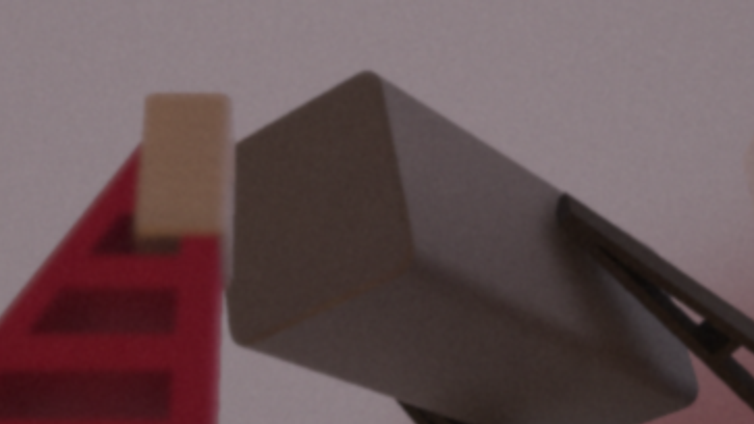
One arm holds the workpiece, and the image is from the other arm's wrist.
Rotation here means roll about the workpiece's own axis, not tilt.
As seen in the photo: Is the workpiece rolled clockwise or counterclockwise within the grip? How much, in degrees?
Clockwise, 19.6°
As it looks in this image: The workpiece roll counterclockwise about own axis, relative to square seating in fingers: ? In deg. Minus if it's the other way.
-19.6
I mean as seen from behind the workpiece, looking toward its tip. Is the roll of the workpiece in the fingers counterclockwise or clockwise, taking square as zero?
Counterclockwise
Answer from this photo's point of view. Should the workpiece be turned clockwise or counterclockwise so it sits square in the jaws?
Counterclockwise
